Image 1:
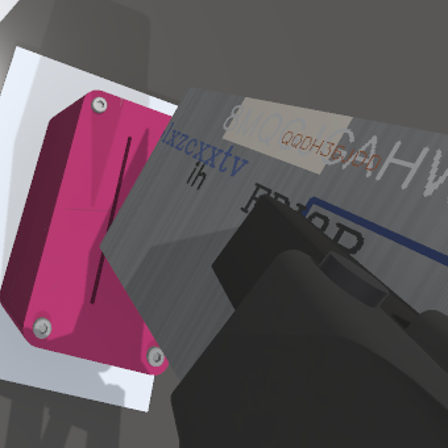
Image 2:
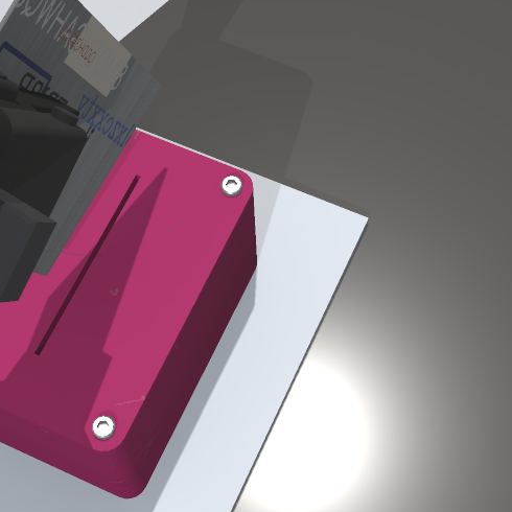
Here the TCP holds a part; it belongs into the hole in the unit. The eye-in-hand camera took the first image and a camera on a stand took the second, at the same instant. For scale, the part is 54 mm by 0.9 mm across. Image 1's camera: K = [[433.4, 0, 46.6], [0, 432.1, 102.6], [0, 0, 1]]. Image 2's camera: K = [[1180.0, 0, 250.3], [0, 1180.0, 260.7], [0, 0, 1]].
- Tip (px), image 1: (144, 167)
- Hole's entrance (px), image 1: (112, 215)
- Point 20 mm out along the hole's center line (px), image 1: (140, 217)
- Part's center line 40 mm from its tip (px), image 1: (218, 220)
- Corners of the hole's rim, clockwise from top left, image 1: (127, 138), (131, 139), (94, 301), (90, 300)
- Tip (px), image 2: (102, 180)
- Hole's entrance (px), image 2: (89, 261)
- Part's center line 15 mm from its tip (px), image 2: (84, 169)
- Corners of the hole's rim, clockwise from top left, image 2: (134, 177), (139, 179), (41, 352), (36, 350)
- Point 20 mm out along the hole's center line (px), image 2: (76, 226)
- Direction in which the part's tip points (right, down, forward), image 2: [0.17, 0.10, 0.98]
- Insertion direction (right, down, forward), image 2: [0.03, 0.42, 0.91]
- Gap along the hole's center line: 17.8 mm
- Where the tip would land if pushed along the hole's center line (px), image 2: (112, 213)
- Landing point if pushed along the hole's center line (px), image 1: (119, 171)
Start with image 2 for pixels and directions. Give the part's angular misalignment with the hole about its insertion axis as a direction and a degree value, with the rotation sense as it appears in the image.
clockwise 8.7 deg
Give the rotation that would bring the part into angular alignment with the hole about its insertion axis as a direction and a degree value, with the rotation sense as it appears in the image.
anticlockwise 8.7 deg
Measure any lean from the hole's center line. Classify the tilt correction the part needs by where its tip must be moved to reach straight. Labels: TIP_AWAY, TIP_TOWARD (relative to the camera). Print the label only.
TIP_TOWARD
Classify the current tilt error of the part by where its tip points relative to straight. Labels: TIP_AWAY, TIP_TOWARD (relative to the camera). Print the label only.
TIP_AWAY
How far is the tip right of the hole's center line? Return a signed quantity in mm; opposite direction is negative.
9.4
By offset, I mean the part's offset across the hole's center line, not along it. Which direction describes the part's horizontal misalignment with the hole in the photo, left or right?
Right
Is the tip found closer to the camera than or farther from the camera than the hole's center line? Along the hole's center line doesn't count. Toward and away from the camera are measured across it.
Farther
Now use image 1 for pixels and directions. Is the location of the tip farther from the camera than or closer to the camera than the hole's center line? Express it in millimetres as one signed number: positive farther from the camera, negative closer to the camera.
3.9
